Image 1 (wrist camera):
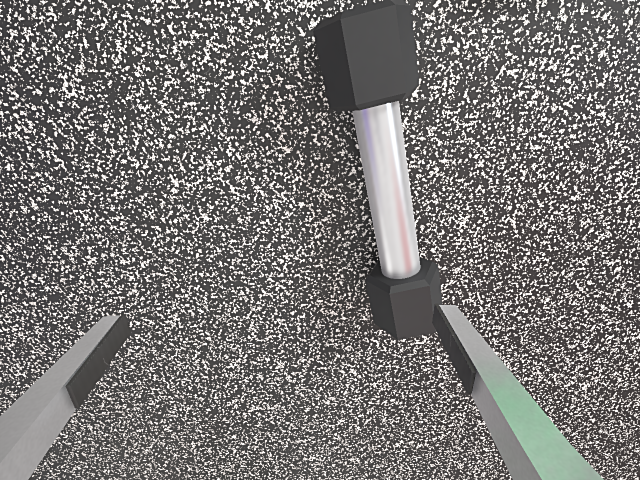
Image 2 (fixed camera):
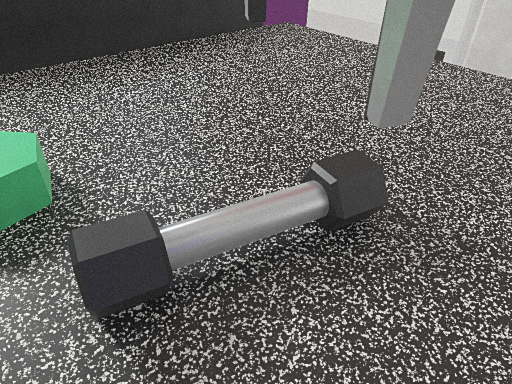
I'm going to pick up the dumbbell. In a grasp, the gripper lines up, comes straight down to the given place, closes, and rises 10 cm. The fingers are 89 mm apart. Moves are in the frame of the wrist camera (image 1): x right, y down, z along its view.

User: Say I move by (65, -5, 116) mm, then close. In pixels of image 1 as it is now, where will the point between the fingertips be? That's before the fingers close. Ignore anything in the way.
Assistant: (406, 269)

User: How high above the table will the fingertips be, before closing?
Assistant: 24 mm

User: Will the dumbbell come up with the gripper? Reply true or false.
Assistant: false

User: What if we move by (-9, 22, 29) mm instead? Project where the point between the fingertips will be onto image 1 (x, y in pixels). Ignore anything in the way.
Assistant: (267, 360)

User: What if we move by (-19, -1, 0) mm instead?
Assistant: (218, 315)

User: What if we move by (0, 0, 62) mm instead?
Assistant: (296, 289)

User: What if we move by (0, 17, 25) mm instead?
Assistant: (289, 350)
